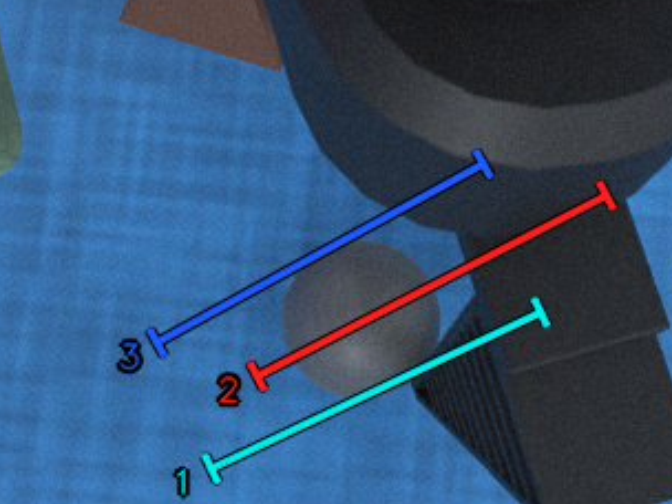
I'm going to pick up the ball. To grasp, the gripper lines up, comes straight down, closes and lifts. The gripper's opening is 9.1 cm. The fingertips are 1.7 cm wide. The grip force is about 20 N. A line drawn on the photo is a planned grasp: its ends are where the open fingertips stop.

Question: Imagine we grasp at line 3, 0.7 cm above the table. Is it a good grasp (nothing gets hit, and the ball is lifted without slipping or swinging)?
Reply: No
